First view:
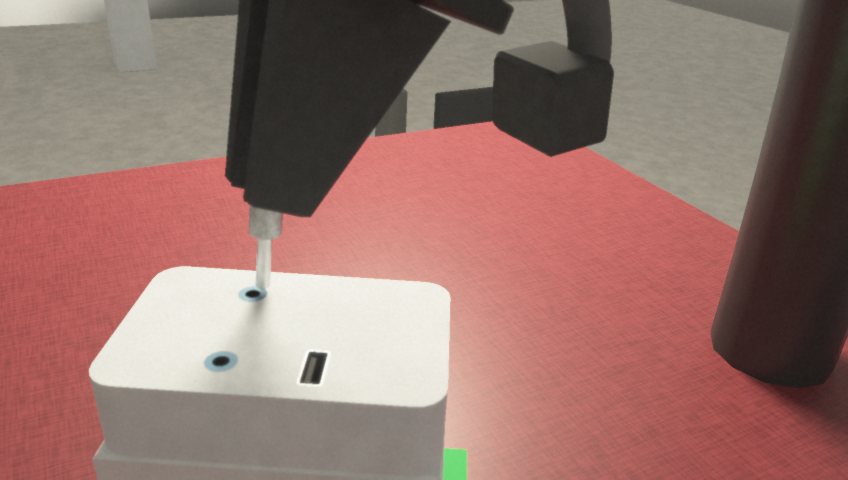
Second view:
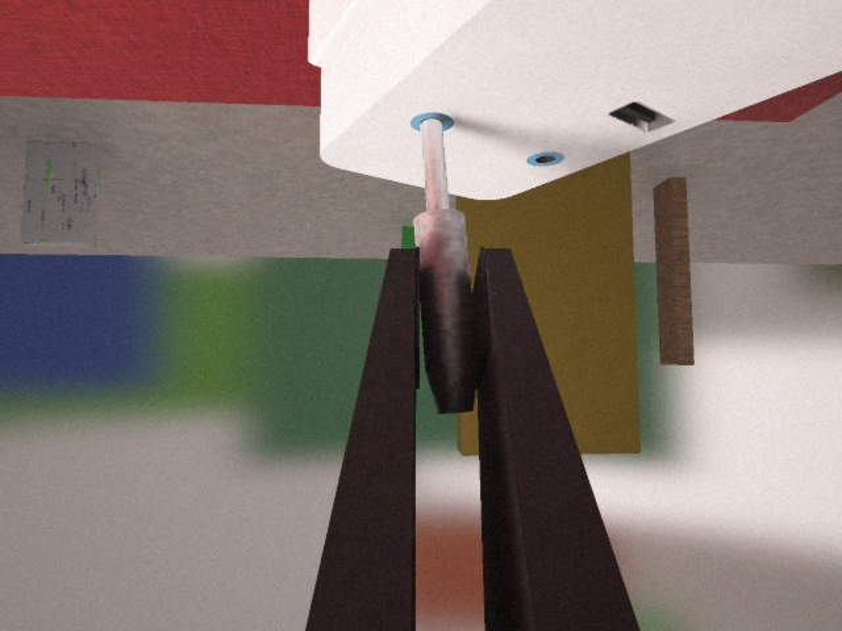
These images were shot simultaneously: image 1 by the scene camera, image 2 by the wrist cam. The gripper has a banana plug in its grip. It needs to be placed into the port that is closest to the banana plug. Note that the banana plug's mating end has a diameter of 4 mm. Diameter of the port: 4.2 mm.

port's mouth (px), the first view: [252, 293]
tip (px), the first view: [262, 286]
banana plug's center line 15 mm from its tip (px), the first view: [264, 241]
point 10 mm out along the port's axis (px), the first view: [250, 263]
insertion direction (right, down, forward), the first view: [-0.05, 0.87, 0.49]
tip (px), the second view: [430, 122]
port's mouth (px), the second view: [432, 123]
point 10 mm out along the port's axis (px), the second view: [432, 175]
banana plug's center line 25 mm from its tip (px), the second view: [442, 257]
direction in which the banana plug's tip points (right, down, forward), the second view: [-0.08, -0.98, 0.16]
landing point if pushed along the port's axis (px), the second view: [430, 115]
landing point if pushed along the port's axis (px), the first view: [262, 290]
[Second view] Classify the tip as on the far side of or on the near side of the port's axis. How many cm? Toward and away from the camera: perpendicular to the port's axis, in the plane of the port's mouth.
0.3 cm to the near side
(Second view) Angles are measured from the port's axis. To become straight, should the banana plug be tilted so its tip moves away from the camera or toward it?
It should be tilted so its tip moves toward the camera.
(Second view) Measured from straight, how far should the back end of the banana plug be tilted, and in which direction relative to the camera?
4°, away from the camera
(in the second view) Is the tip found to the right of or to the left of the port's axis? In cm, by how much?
0.0 cm
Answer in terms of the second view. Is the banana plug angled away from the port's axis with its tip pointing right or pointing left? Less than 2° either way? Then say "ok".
left
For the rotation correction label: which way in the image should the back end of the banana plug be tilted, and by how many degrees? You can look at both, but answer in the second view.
Left, 4°
